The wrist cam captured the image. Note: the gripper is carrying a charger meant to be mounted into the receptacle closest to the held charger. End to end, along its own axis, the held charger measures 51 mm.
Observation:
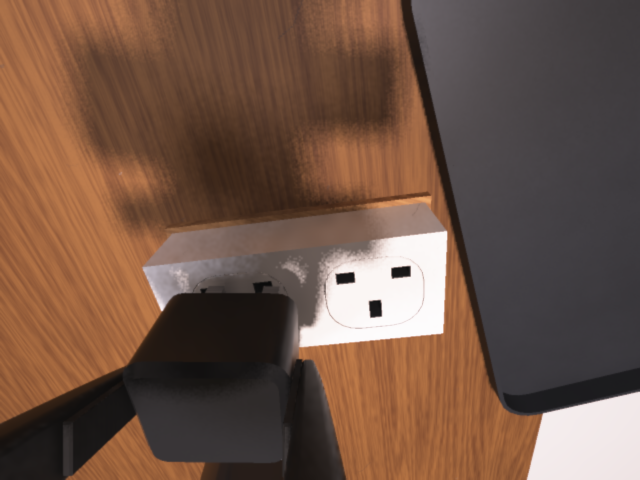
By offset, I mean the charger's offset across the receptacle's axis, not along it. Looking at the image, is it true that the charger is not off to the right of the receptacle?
No
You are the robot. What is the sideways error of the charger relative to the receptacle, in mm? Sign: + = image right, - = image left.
+1.8 mm
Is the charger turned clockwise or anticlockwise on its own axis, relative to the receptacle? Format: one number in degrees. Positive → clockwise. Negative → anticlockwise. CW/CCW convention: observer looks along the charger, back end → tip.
8
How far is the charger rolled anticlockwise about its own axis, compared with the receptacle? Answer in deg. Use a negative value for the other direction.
-8
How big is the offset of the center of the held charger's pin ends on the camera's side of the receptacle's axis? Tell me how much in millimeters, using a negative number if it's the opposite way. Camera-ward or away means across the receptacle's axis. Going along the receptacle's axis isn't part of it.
2.0
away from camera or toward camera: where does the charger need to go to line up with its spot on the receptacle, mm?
away from camera, 2.0 mm
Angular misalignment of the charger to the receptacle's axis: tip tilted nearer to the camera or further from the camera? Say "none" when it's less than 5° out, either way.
none
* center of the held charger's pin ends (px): (247, 308)
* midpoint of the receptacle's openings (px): (242, 308)
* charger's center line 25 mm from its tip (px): (233, 354)
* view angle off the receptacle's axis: 41°
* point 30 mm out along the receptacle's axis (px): (224, 365)
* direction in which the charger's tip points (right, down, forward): [0.00, -0.46, 0.89]
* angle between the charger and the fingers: 27°
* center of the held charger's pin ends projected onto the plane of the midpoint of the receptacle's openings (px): (247, 306)
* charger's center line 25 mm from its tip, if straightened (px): (233, 354)
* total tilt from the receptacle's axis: 0°
